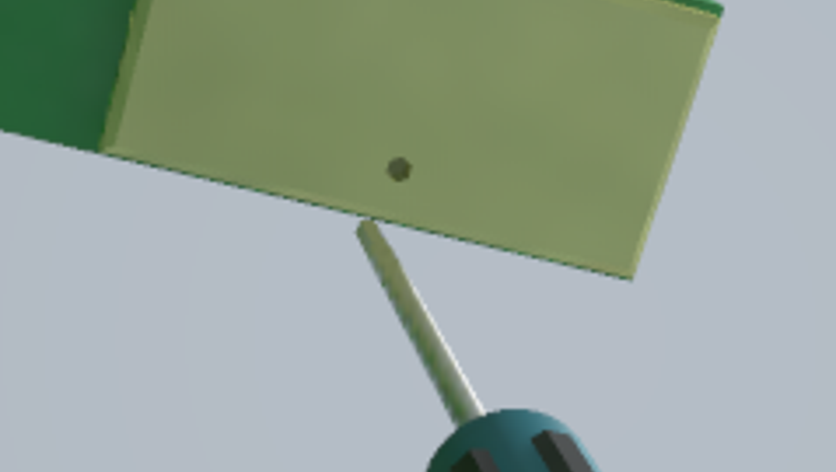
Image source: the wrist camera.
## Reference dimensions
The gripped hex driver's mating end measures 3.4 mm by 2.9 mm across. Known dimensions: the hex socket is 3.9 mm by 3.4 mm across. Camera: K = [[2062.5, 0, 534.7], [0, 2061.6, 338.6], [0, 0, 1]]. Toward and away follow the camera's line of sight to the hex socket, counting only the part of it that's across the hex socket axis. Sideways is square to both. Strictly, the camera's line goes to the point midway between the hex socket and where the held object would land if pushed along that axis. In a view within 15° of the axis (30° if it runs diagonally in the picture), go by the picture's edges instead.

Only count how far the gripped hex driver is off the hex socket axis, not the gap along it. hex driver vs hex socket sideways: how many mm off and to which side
8 mm, left

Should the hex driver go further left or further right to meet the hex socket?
right
